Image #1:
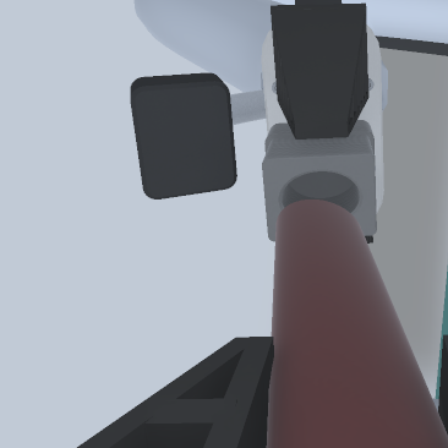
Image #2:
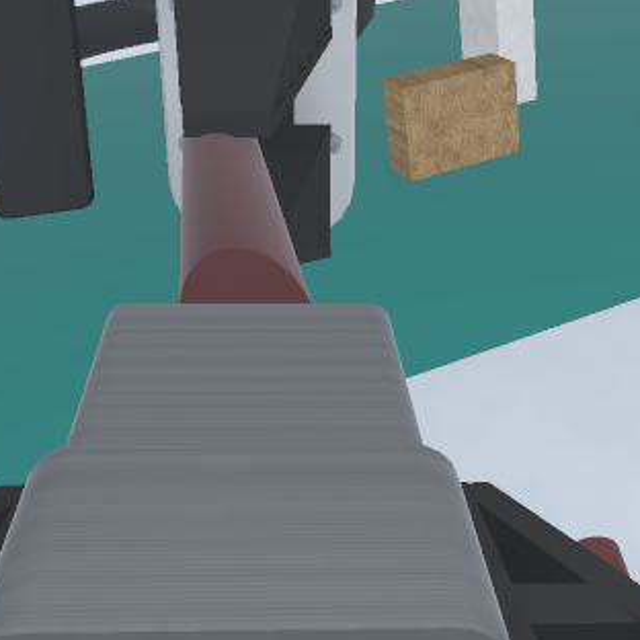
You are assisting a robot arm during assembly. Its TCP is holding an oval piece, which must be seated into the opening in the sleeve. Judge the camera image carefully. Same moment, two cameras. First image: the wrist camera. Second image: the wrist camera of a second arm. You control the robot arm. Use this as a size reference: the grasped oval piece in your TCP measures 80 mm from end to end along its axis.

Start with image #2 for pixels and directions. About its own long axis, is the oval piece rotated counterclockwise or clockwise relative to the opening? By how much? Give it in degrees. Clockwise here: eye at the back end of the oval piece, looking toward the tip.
24 deg clockwise

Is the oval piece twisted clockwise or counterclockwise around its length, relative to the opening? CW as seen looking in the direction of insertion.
Clockwise

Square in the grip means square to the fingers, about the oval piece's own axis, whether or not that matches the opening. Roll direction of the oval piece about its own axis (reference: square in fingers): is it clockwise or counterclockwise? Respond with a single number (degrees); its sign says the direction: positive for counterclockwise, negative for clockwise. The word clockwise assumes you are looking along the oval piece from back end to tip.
-22

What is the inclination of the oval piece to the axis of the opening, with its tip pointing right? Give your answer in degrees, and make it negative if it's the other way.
4

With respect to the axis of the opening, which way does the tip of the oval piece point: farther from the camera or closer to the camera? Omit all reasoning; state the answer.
Closer

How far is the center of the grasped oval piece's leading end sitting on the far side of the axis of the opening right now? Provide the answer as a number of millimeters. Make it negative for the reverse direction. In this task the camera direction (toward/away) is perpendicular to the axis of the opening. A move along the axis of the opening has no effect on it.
0.0
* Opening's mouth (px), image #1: (321, 198)
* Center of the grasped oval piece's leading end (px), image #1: (320, 231)
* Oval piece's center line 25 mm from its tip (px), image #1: (329, 279)
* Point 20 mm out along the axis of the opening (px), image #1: (319, 231)
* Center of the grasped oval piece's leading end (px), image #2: (251, 330)
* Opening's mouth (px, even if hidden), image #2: (248, 450)
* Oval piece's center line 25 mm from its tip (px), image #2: (238, 249)
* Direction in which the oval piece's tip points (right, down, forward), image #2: [0.11, 0.24, -0.97]
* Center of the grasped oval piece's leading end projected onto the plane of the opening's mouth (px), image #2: (248, 450)
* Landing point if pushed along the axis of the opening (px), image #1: (321, 198)
